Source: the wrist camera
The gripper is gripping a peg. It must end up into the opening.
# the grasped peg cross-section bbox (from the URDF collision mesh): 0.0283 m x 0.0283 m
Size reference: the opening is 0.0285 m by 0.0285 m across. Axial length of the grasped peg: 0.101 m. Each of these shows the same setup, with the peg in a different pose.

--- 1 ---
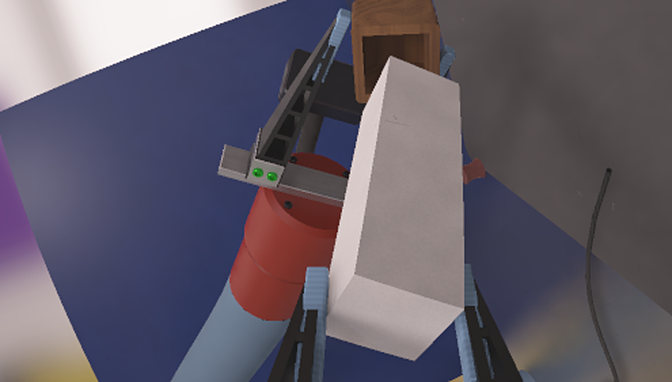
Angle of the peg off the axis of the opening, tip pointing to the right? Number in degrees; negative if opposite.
7
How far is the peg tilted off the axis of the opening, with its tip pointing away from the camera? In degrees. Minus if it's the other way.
-1
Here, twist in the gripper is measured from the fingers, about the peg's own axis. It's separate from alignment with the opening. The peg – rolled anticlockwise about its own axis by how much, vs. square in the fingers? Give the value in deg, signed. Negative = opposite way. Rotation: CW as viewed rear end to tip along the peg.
-22
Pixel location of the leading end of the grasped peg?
(409, 98)
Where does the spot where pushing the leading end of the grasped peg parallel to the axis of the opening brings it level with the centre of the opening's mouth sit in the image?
(404, 63)
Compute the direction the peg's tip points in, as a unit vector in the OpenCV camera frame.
[0.12, -0.58, 0.80]

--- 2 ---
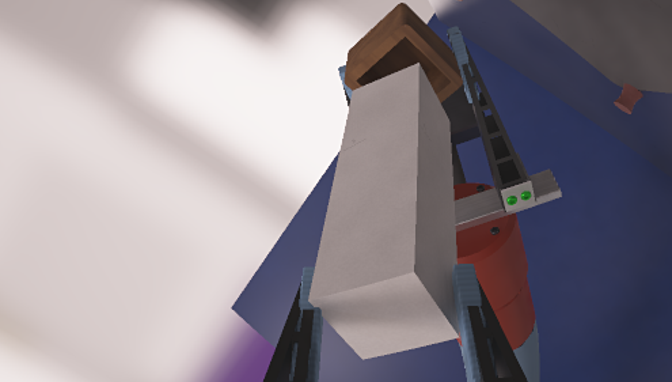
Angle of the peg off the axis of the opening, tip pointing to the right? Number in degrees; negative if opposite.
4
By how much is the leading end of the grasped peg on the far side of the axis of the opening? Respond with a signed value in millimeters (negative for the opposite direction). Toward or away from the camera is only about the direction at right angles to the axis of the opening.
0.9
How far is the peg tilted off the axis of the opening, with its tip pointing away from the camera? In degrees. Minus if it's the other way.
-4
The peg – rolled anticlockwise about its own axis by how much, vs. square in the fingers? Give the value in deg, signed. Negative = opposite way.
27
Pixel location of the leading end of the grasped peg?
(401, 105)
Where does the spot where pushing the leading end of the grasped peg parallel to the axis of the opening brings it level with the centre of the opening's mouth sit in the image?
(400, 83)
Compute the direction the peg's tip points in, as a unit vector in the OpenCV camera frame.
[0.10, -0.55, 0.83]

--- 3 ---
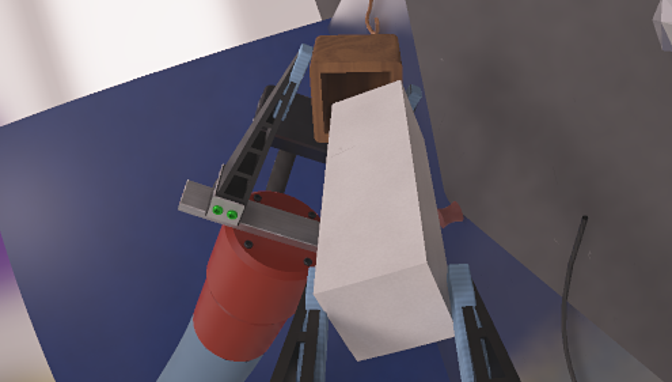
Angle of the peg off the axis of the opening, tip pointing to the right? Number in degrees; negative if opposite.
0
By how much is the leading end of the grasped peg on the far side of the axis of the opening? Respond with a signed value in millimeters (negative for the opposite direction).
2.6
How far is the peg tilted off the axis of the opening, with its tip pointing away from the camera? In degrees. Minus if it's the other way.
2
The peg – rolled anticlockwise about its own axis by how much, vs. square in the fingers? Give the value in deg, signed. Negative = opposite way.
20
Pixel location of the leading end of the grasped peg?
(379, 122)
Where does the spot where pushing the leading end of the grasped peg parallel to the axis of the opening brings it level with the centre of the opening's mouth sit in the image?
(378, 108)
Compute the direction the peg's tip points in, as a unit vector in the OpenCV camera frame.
[0.00, -0.47, 0.88]

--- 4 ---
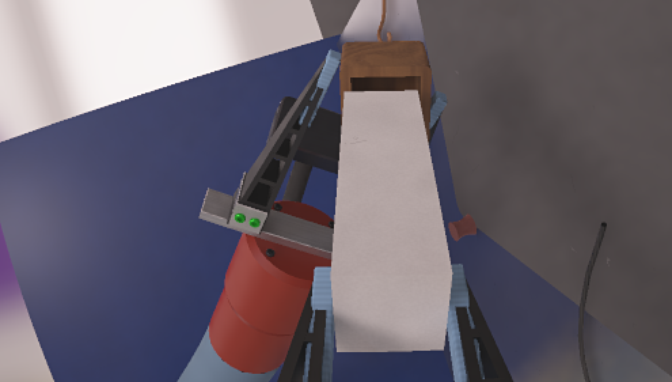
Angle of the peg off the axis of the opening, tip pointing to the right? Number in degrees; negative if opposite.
0
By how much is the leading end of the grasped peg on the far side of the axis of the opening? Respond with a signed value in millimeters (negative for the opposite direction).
0.8
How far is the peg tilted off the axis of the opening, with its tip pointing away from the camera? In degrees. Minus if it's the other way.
0
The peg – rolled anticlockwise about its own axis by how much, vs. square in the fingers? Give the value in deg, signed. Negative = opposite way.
0
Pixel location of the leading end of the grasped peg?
(381, 123)
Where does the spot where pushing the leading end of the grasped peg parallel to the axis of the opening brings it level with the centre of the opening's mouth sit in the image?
(380, 110)
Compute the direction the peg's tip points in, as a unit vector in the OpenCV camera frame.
[0.01, -0.47, 0.88]

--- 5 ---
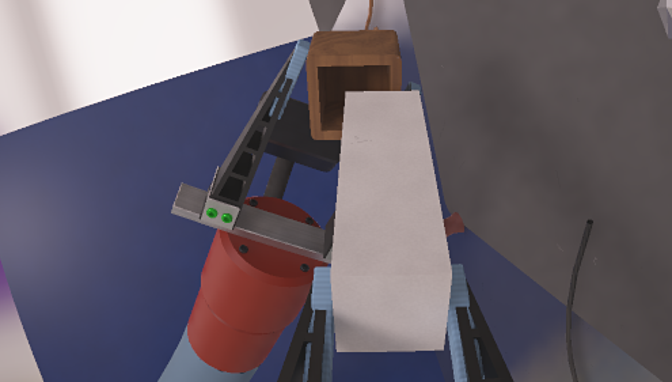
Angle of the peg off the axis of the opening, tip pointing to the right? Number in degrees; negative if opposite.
0
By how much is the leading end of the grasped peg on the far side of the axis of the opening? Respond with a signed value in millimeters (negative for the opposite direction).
8.3
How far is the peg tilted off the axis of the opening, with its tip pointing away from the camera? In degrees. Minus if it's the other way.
0
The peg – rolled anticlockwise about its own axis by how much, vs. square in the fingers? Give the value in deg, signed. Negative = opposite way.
0
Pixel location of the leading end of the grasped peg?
(382, 123)
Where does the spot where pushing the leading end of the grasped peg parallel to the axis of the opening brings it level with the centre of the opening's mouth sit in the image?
(382, 117)
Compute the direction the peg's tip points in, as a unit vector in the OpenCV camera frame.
[0.01, -0.47, 0.88]

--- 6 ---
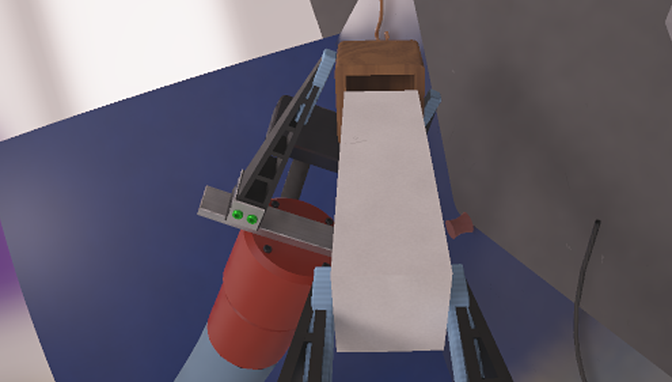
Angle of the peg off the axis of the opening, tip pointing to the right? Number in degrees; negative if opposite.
0
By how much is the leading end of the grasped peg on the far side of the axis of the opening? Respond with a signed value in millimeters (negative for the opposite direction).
0.0
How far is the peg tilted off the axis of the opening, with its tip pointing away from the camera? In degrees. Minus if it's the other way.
0
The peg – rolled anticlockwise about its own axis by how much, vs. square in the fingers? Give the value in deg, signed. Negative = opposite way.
0
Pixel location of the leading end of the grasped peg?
(381, 123)
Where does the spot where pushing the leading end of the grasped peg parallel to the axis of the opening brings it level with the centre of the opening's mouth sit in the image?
(380, 106)
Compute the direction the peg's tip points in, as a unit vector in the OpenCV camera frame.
[0.01, -0.47, 0.88]

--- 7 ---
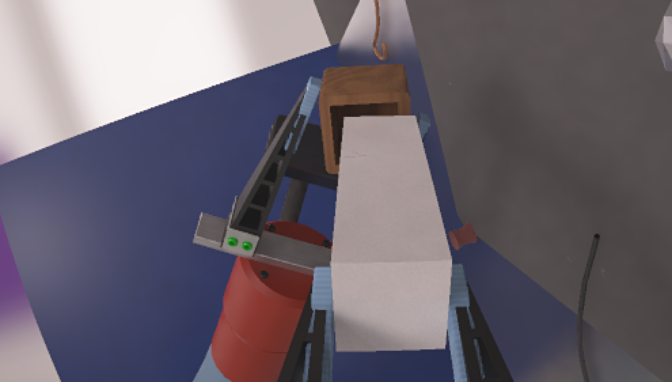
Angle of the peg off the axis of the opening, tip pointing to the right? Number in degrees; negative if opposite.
0
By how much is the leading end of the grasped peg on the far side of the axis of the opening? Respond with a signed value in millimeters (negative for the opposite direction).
2.2
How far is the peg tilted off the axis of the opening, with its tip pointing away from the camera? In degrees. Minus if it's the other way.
8
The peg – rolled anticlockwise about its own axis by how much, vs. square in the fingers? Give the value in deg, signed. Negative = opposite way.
0
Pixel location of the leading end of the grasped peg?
(380, 149)
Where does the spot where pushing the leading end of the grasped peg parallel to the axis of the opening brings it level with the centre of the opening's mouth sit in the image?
(379, 139)
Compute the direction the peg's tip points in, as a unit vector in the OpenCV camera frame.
[0.00, -0.34, 0.94]

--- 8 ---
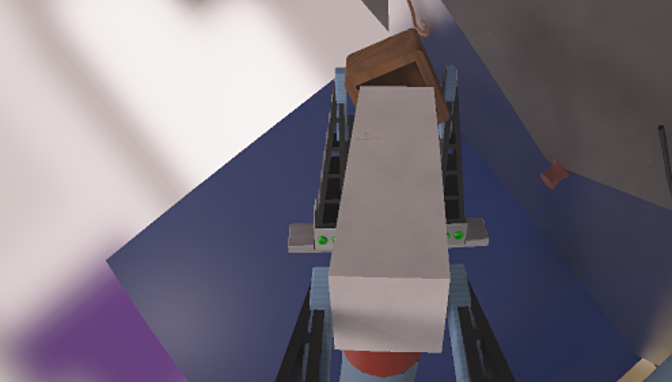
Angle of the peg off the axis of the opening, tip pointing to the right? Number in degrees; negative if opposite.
4
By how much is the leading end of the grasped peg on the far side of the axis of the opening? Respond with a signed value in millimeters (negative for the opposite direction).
-5.4
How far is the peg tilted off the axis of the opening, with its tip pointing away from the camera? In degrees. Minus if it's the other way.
-1
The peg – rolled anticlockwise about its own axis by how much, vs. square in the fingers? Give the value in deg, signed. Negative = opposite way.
0
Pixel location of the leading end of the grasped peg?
(396, 118)
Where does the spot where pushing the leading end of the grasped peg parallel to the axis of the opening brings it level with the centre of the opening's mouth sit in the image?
(393, 89)
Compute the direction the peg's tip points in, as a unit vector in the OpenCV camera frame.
[0.07, -0.49, 0.87]
